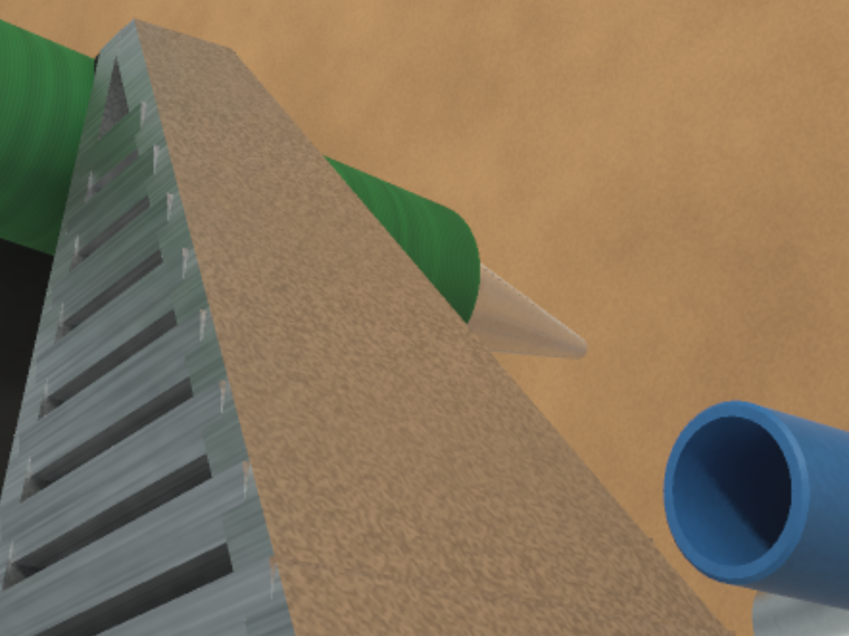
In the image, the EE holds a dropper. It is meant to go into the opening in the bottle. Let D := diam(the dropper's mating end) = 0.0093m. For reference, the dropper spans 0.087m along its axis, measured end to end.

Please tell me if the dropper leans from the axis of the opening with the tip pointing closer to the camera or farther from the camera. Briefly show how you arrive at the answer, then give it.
If it were straight, the dropper would be seen about 45° from end-on
It's seen about 41° from end-on
Its tail end leans 45 - 41 = 4° closer to the camera, so its tip points farther from the camera
Answer: Farther
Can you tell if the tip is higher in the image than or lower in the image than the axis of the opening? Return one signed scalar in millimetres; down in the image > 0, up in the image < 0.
-8.1
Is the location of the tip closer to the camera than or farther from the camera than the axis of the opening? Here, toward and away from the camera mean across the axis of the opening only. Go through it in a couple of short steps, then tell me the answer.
Tip at (579, 348), opening at (730, 489)
Gap along the axis ≈ 10.6 mm
Pushed straight in, it lands at (661, 373)
Its miss has a component of 90.1 px farther from the camera
Scale that way ≈ 9.24 px/mm
Offset = 90.1 / 9.24 = 9.8 mm
Answer: Farther
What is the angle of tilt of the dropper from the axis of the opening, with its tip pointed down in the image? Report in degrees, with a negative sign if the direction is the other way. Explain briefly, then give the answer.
Tip at (579, 348)
50 mm back along its center line: (133, 179)
If it were straight, that would be at (99, 205)
The difference has a component of 32.4 px up in the image
At about 13.77 px/mm, that's 32.4 / 13.77 = 2.4 mm
Its tail end leans asin(2.4 / 50) = 3° that way, so its tip points down in the image
Answer: 3
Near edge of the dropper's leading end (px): (587, 350)
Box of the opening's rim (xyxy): [672, 416, 791, 566]
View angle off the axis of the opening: 40 degrees
